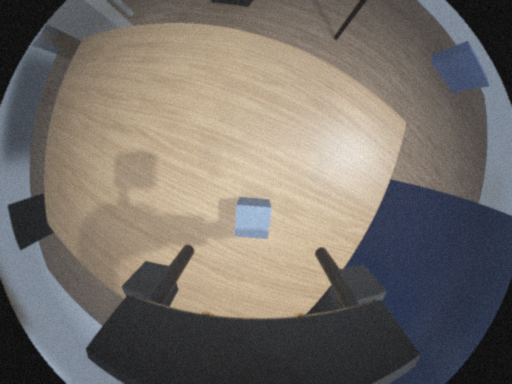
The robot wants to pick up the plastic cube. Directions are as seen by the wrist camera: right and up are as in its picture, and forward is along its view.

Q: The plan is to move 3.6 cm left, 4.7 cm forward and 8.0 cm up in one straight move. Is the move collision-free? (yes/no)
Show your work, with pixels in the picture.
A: Path of the gripper's tip: (254, 252) to (220, 158)
Height above the table: 7.9 cm to 1.7 cm
Nothing is in the way.
Answer: yes

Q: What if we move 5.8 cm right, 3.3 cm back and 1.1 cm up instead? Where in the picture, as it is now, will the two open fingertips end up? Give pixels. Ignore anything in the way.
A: (275, 254) and (398, 241)

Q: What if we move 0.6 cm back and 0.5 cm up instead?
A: (192, 245) and (317, 248)

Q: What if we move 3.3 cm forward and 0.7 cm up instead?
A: (206, 231) and (303, 233)

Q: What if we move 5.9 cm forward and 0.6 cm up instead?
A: (213, 227) and (297, 228)
